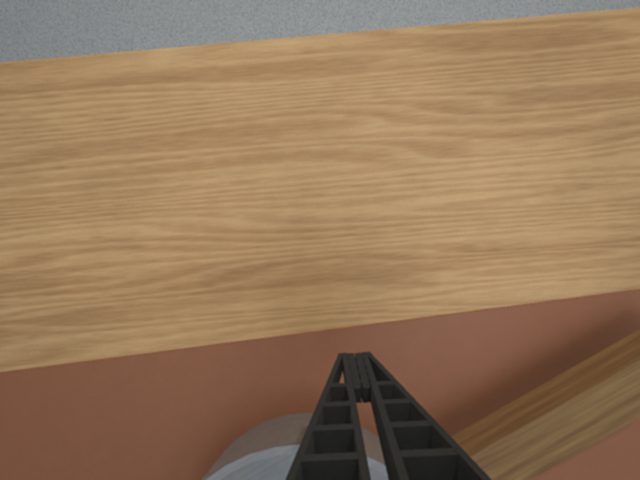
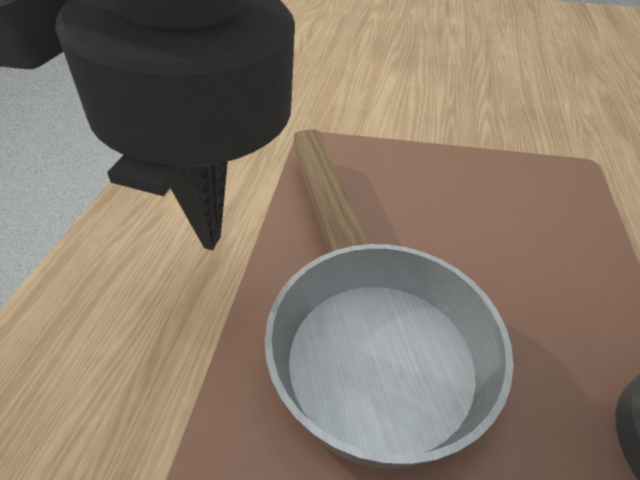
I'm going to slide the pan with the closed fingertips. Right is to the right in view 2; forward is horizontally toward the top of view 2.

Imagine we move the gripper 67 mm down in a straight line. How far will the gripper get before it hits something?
About 49 mm
